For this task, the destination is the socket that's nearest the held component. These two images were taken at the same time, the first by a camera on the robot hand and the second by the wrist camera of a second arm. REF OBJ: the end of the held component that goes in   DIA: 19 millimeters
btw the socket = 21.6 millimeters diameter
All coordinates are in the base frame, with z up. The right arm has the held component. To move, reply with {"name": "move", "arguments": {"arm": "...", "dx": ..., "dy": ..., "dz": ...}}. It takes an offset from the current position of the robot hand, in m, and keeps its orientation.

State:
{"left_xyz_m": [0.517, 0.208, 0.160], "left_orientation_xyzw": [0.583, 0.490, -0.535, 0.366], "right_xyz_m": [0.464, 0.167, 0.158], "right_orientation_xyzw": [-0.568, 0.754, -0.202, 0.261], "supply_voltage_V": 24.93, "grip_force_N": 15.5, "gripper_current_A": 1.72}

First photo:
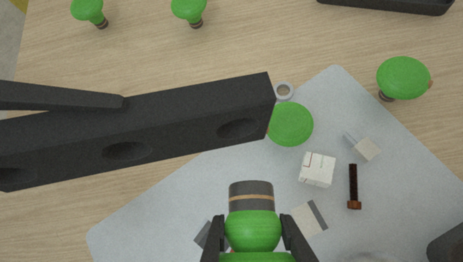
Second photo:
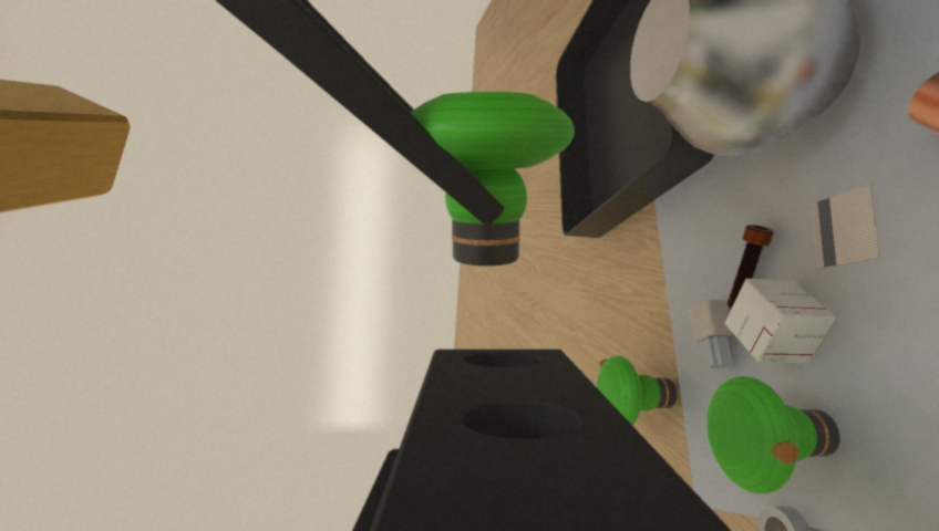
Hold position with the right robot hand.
{"name": "move", "arguments": {"arm": "right", "dx": 0.000, "dy": 0.000, "dz": 0.000}}
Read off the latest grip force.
15.5 N
